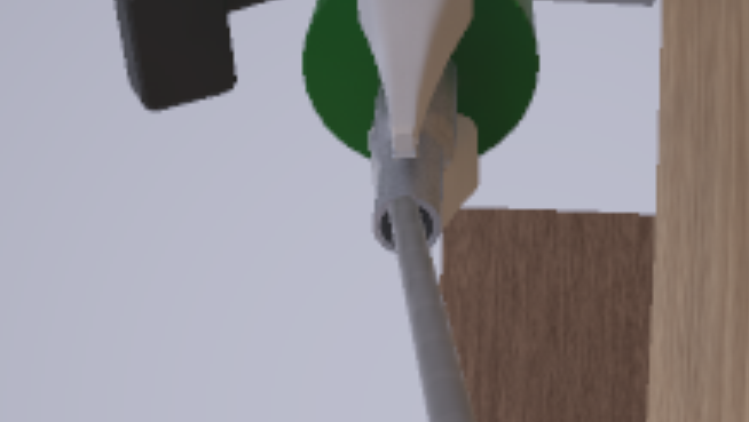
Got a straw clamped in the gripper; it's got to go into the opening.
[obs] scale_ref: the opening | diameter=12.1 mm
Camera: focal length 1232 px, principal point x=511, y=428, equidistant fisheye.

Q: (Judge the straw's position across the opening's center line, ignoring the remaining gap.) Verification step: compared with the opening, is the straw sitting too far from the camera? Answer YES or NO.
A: NO

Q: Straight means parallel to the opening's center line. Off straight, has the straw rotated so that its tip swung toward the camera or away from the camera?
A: Away from the camera

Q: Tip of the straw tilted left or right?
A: Left
